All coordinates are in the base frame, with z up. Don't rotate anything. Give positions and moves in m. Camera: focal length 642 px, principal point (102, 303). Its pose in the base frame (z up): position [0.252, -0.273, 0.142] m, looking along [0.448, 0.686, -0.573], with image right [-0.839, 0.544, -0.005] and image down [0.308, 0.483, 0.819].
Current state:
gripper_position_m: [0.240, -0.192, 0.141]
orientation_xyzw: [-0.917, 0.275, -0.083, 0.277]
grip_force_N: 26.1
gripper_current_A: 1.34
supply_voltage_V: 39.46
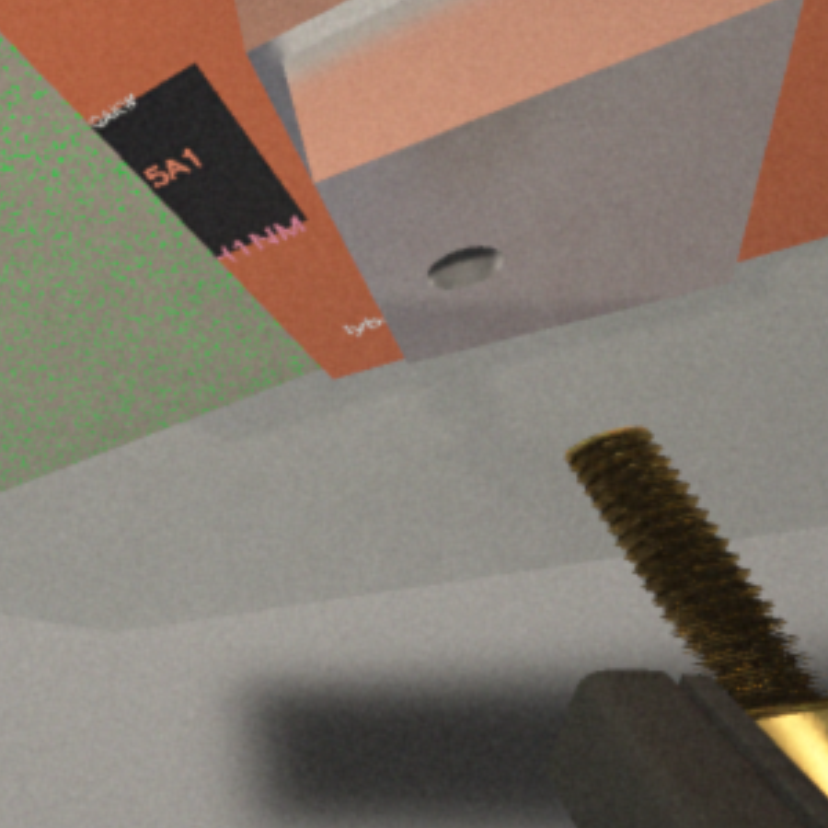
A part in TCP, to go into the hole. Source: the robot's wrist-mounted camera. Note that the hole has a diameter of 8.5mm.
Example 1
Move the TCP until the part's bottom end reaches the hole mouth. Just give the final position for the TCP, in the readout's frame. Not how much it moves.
[0.246, -0.194, 0.118]
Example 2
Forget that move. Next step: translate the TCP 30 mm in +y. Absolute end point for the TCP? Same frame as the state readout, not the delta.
[0.240, -0.162, 0.141]
